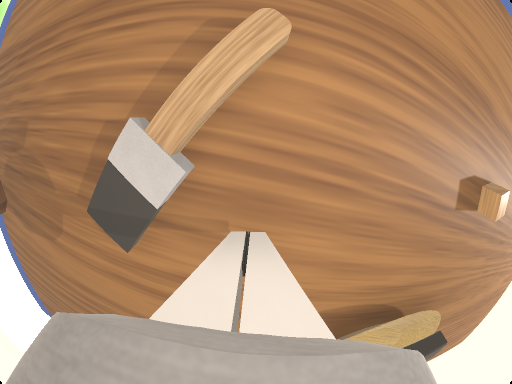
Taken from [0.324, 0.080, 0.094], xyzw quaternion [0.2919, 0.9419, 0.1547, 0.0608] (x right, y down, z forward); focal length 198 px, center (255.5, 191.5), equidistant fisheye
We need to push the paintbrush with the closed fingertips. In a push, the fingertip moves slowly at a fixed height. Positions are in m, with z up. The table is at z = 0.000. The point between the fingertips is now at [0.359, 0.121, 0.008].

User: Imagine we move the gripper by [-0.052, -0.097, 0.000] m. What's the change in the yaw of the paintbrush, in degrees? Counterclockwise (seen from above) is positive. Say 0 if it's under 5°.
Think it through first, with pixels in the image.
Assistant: The push goes from [248, 237] to [219, 14].
In the image, it goes mostly up.
The center of mass is at [156, 151].
The push's line passes right of the center of mass.
Pushing up, right of the center of mass, turns it counterclockwise.
Answer: 23

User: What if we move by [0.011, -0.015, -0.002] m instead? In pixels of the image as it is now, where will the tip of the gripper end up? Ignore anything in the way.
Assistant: [213, 223]

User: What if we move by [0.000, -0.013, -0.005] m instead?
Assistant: [234, 214]

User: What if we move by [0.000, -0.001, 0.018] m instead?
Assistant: [244, 258]
